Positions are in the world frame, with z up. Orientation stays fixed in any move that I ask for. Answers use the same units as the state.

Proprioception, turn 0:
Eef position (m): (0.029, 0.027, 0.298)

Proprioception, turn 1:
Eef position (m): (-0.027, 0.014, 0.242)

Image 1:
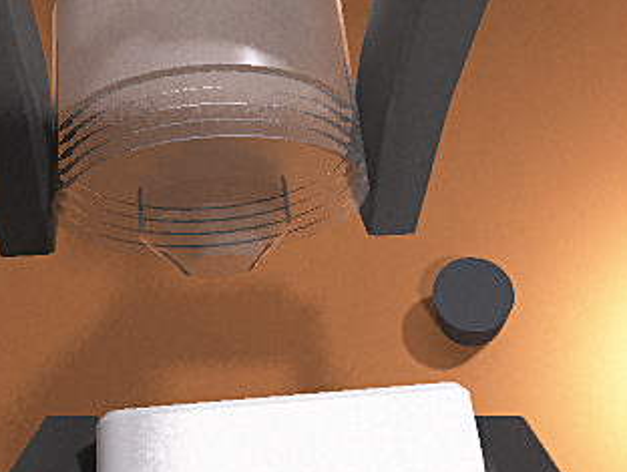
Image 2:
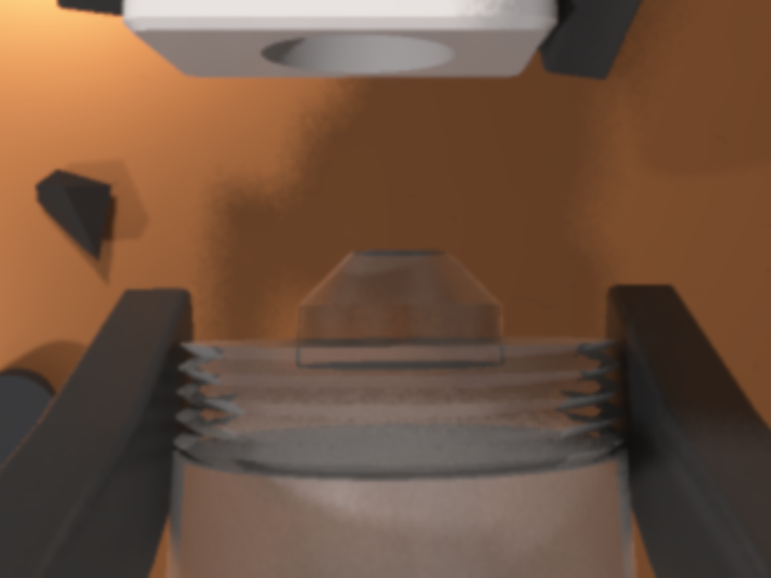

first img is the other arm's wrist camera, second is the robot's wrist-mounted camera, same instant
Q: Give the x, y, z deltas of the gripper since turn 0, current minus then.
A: (-0.056, -0.013, -0.056)
